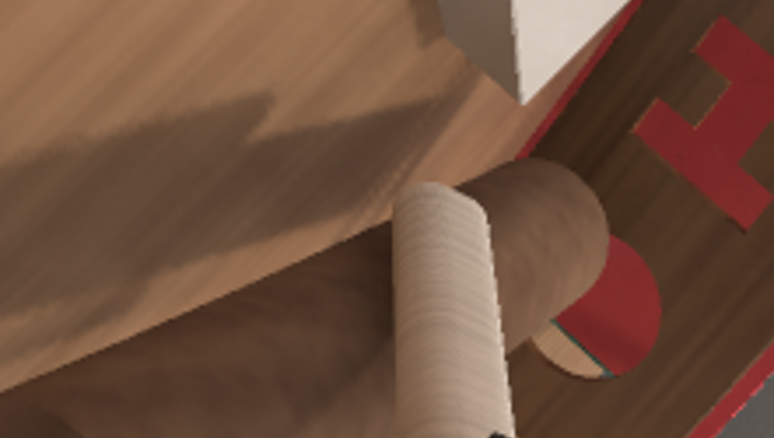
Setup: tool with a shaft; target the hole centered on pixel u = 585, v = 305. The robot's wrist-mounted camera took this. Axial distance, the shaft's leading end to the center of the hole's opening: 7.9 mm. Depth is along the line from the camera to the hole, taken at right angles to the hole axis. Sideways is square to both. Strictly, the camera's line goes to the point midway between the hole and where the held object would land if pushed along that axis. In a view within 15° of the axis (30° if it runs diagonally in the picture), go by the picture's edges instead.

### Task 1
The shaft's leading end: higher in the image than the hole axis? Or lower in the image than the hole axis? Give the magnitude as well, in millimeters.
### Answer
higher, 11.5 mm

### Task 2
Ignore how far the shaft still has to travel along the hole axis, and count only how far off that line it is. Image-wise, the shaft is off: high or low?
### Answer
High

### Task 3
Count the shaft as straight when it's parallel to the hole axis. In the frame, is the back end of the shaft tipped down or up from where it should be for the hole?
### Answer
down

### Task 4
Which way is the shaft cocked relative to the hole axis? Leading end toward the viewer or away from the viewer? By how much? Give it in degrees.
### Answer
away, 1.5 degrees

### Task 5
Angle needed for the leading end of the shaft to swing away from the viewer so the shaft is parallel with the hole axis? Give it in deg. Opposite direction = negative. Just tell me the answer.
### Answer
-1.5
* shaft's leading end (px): [534, 234]
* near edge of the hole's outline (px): [650, 271]
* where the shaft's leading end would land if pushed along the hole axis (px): [559, 222]
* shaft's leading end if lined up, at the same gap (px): [561, 320]
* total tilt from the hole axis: 3.8 degrees
